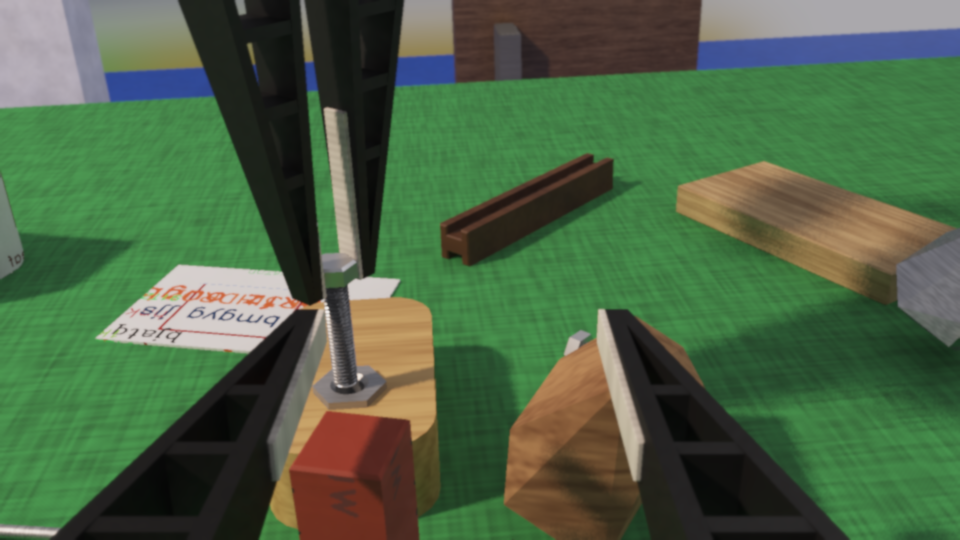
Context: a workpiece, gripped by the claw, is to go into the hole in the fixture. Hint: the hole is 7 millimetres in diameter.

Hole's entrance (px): (349, 383)
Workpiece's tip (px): (346, 381)
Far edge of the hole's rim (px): (348, 375)
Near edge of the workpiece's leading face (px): (346, 387)
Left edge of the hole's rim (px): (334, 385)
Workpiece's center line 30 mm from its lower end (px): (333, 269)
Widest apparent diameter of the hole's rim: 29 px
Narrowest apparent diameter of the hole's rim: 16 px
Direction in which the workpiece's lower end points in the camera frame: [0.03, 0.90, 0.44]
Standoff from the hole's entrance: 1.3 mm
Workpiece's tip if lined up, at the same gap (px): (348, 379)
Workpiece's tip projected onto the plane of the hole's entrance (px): (346, 385)

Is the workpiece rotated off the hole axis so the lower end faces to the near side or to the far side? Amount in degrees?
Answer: 0°

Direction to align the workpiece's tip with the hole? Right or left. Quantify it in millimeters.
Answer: Right, 0.7 mm

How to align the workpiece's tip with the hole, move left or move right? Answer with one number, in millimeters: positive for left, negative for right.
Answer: -0.7

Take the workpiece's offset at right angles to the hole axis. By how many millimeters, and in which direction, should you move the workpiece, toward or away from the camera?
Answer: 0.8 mm away from the camera

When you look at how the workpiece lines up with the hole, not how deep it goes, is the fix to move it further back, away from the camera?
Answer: Yes
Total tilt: 0°
